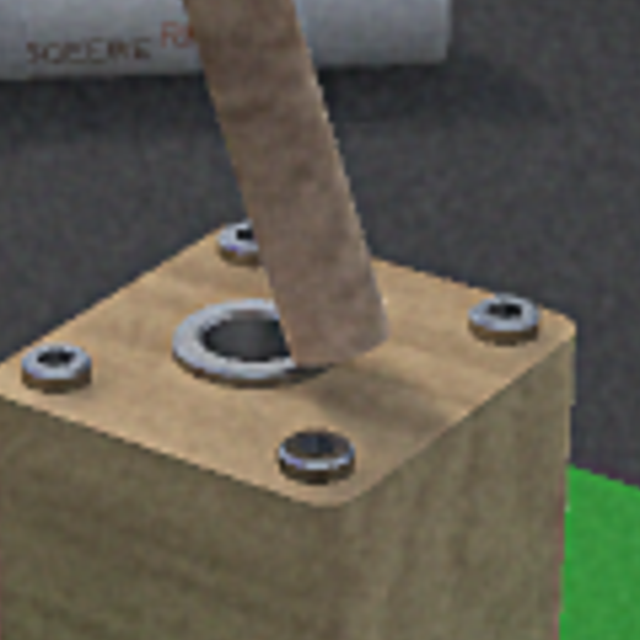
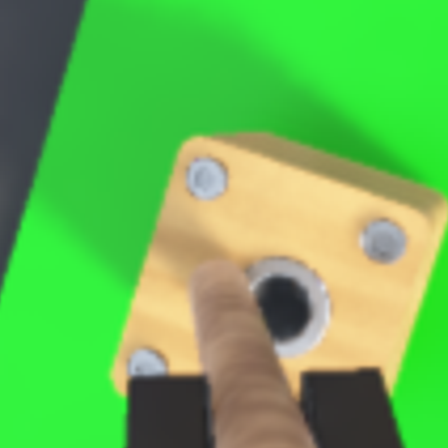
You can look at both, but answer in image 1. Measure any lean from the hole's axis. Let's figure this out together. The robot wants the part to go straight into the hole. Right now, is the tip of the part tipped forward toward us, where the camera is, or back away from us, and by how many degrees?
Forward toward us, 9.4 degrees.
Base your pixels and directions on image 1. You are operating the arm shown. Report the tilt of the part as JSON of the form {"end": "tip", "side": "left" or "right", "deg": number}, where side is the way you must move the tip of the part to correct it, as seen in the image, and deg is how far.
{"end": "tip", "side": "left", "deg": 16.5}
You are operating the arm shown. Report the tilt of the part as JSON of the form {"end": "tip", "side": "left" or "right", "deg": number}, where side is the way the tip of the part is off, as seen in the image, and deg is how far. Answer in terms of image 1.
{"end": "tip", "side": "right", "deg": 16.5}
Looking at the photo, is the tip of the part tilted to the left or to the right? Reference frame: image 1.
To the right.
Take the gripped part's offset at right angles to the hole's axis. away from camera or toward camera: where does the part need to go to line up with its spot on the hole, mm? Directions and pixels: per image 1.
away from camera, 4.7 mm
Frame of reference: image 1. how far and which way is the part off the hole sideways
7.6 mm right
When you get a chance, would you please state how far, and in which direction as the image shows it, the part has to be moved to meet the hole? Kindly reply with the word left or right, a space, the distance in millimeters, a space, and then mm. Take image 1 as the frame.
left 7.6 mm
